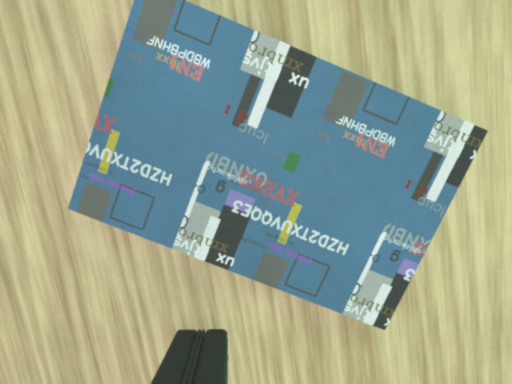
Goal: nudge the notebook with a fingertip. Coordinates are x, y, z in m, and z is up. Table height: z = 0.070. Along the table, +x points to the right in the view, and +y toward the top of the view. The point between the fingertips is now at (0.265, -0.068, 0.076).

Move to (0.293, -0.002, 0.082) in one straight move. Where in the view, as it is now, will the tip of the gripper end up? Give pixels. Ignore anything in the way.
(273, 187)

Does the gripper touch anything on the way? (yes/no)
yes

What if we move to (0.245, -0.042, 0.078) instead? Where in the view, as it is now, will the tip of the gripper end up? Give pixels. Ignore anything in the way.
(145, 287)

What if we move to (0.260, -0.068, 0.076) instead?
(189, 345)

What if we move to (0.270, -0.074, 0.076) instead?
(213, 358)

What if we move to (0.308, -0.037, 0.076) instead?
(310, 272)
